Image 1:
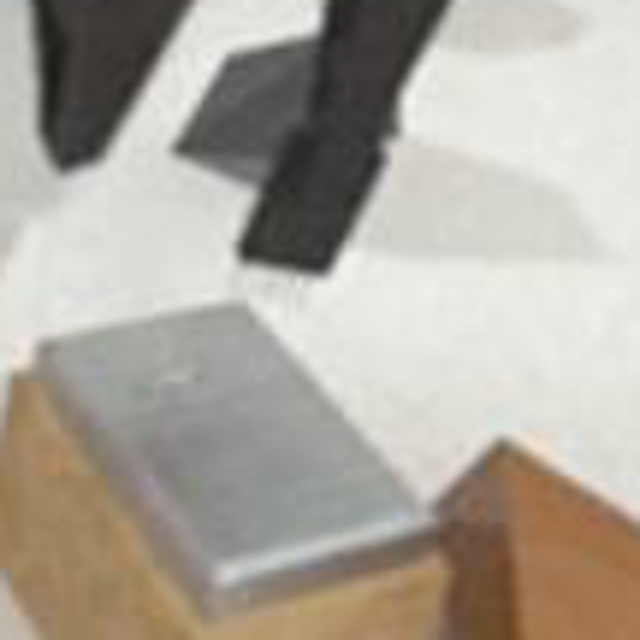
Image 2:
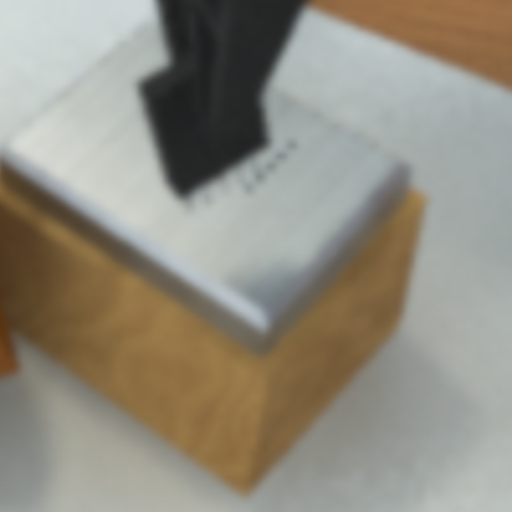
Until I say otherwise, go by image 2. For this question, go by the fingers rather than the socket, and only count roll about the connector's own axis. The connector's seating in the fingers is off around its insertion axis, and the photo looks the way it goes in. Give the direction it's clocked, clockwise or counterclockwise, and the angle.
counterclockwise, 11°

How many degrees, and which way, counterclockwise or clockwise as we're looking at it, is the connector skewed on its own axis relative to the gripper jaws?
11 degrees counterclockwise

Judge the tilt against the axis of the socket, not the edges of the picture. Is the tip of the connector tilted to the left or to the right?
The tip is tilted to the right.

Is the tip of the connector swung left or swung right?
It's swung right.

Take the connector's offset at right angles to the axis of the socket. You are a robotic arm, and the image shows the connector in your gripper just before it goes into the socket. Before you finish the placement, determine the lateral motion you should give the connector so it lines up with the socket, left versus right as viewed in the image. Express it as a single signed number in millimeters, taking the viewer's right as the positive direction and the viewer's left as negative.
+6.1 mm

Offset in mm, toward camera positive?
12.8 mm

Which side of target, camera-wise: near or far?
Near.

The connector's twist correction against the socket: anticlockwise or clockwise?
The twist correction is anticlockwise.
